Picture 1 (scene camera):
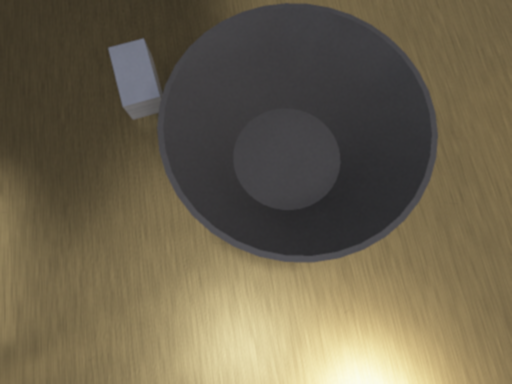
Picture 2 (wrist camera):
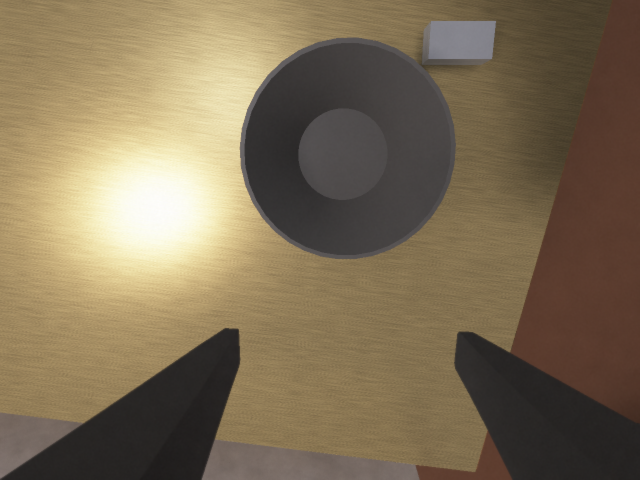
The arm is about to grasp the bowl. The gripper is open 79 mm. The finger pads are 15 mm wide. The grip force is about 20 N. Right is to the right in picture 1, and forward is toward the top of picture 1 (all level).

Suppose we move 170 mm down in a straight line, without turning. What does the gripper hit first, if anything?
The bowl
